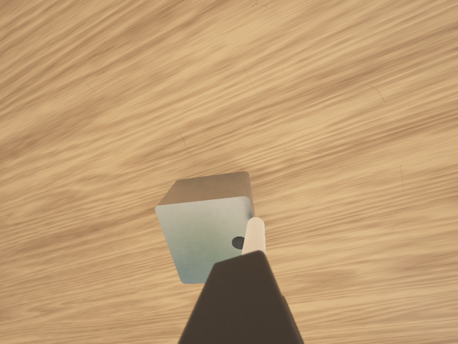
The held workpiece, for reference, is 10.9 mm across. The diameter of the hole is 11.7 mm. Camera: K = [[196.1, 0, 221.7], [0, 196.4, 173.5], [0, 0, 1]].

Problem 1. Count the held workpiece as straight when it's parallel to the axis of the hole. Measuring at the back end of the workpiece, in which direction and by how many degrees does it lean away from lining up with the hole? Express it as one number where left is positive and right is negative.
+4°
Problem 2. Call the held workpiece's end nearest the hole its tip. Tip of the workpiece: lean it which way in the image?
Left
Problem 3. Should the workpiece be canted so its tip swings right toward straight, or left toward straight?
Left
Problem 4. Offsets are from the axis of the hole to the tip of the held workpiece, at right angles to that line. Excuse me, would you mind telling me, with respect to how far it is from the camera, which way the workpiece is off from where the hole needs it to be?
Too near the camera
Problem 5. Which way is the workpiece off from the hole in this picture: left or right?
right
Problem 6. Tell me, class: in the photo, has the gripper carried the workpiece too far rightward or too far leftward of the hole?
It has carried it too far rightward.
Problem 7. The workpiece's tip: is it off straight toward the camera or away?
Away, by 17°.
